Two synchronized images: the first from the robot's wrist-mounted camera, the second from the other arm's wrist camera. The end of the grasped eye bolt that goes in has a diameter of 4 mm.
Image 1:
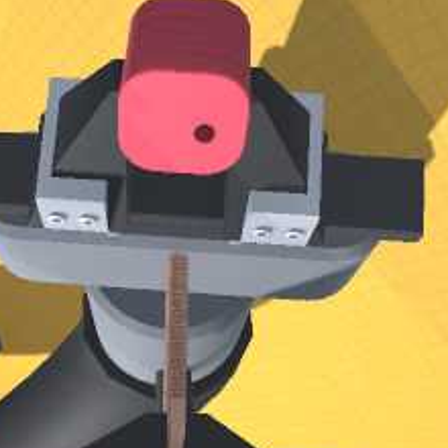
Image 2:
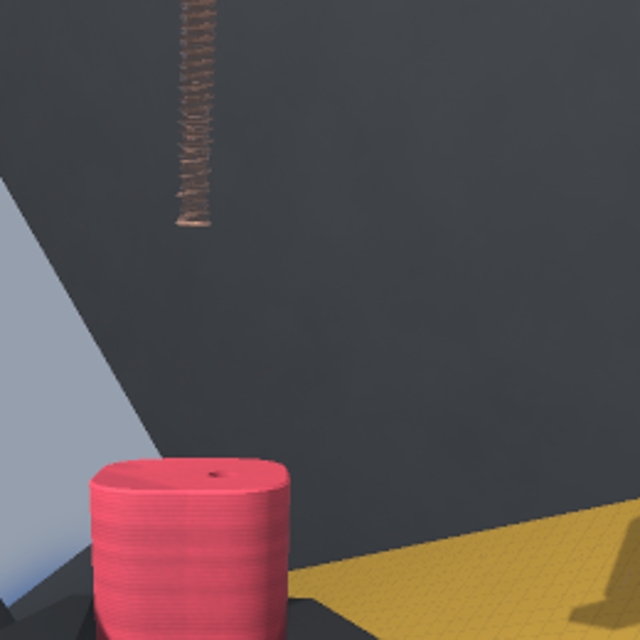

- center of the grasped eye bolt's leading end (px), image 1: (177,257)
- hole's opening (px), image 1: (204,133)
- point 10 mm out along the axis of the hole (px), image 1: (202,168)
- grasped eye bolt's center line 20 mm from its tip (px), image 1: (175,356)
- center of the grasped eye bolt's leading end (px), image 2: (193,225)
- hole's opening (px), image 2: (224,474)
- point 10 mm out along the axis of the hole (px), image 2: (224,394)
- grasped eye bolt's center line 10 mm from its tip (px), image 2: (195,125)
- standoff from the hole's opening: 29.1 mm
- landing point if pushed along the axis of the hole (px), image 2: (195,480)
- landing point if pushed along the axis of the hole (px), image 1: (185,149)

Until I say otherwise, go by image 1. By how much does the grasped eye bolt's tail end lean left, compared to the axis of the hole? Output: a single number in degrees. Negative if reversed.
-2

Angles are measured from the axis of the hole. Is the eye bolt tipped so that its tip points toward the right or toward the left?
Its tip points toward the left.

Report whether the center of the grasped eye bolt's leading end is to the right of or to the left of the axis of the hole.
left

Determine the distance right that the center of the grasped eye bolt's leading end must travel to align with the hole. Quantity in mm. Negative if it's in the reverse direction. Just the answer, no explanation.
3.6

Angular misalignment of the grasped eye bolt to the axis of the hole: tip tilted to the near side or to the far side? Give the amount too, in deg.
7° to the near side

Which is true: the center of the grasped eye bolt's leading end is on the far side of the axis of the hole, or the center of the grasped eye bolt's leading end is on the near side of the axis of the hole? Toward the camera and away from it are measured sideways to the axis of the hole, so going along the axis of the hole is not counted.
far side

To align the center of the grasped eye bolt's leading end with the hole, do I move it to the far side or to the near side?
near side

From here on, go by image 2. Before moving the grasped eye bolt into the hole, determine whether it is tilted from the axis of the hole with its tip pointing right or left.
left
